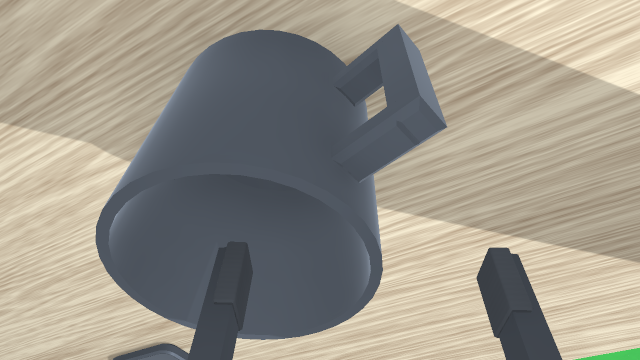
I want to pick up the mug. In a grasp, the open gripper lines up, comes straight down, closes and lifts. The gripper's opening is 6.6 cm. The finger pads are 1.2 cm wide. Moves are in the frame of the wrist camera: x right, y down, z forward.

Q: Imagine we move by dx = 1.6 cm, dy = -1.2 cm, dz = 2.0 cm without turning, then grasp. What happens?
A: It's held firmly, and lifts cleanly.

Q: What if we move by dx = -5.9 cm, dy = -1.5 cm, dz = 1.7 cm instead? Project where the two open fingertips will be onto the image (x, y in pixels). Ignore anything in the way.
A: (82, 201) and (281, 205)

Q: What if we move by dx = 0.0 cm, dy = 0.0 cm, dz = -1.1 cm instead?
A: (243, 265) and (499, 271)

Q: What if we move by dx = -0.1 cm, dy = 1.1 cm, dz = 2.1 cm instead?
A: (257, 278) and (453, 282)

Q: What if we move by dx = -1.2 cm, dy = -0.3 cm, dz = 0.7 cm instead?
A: (216, 244) and (433, 249)
